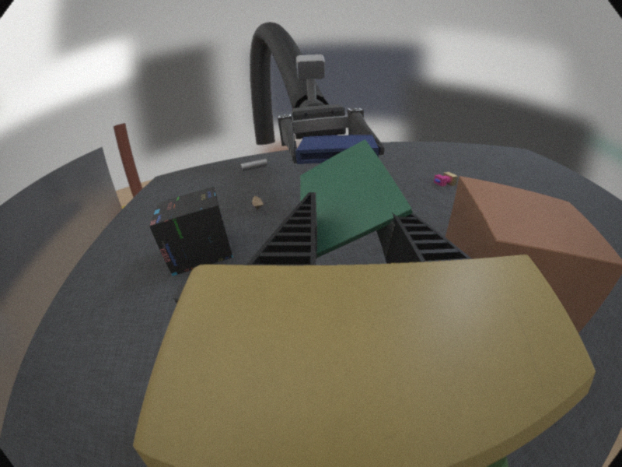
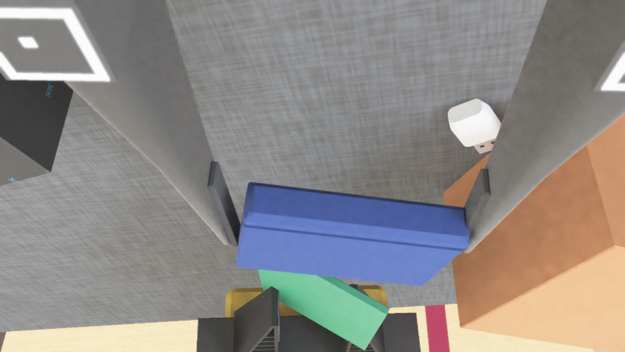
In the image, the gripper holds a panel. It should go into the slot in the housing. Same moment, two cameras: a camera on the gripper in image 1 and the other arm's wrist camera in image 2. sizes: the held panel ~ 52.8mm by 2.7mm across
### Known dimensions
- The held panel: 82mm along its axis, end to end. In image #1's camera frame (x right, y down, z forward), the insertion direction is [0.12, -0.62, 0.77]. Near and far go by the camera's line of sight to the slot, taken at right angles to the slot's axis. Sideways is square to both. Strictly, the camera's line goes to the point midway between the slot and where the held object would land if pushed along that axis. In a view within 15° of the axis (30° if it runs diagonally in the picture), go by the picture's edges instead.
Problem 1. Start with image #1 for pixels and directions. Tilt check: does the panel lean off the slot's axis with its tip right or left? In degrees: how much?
9° left
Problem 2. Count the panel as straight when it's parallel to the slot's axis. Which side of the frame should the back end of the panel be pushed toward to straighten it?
Left
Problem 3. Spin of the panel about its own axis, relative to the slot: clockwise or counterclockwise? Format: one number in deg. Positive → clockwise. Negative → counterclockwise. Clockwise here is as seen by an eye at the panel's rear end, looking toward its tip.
-26
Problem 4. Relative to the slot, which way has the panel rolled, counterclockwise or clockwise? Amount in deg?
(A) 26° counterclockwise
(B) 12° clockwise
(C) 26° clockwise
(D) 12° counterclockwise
A
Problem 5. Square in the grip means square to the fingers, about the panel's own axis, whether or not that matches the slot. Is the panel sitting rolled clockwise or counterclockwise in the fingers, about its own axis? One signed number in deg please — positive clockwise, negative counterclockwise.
-32
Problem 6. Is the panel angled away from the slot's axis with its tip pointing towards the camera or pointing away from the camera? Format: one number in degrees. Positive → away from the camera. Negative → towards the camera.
-3
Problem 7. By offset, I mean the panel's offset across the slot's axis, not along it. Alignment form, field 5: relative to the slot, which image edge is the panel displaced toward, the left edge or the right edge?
Left edge
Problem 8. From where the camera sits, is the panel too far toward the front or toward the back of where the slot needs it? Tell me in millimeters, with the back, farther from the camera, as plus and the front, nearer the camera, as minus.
-1 mm
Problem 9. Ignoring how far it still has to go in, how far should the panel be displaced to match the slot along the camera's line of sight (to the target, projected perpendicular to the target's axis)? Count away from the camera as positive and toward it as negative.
+1 mm
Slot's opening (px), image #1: [337, 155]
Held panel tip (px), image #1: [332, 158]
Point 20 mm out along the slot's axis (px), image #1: [336, 165]
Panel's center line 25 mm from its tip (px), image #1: [337, 174]
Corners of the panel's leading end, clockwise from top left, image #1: [300, 175], [365, 139], [366, 142], [302, 178]
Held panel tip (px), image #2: [318, 272]
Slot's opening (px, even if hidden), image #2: [332, 259]
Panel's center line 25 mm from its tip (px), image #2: [317, 289]
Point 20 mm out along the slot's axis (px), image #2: [321, 278]
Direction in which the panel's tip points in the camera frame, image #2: [0.01, -0.40, -0.92]
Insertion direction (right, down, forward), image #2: [0.17, -0.44, -0.88]
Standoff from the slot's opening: 10 mm
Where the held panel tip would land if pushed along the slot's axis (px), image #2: [324, 263]
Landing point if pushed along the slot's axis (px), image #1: [333, 154]
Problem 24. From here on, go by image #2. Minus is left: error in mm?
-2 mm
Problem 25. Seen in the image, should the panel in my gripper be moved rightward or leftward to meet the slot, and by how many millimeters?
Rightward, 2 mm
